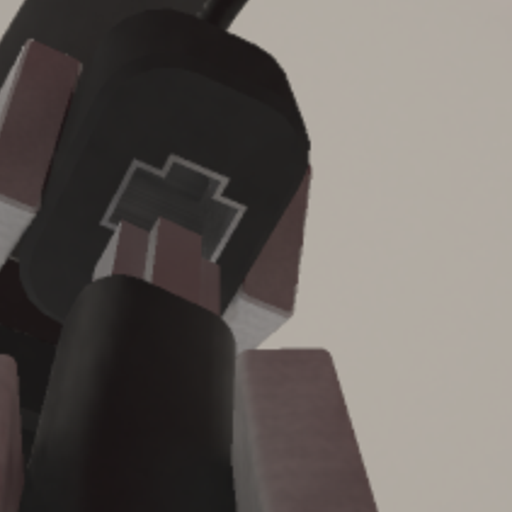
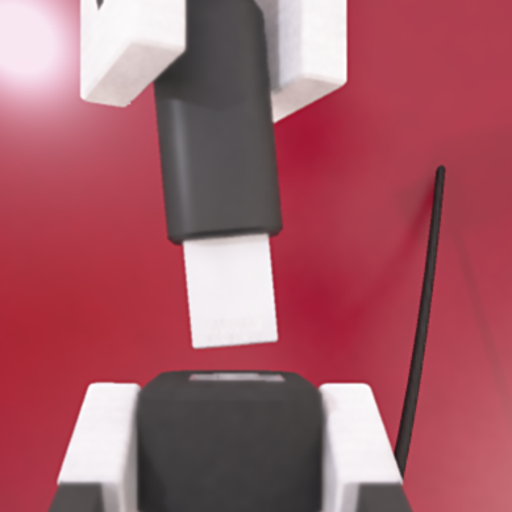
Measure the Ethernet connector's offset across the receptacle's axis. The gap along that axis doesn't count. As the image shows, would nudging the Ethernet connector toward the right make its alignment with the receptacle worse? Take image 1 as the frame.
No
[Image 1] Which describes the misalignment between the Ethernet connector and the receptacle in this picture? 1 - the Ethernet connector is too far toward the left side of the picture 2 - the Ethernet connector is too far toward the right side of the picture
1
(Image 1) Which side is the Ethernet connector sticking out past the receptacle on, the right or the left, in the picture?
left
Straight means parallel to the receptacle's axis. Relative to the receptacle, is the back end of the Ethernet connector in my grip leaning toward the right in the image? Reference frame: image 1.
No
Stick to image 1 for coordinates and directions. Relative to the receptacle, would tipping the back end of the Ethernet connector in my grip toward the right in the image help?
Yes
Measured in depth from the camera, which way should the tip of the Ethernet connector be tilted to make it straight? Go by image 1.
Toward the camera
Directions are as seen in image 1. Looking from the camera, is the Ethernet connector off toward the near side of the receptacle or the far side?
Far side
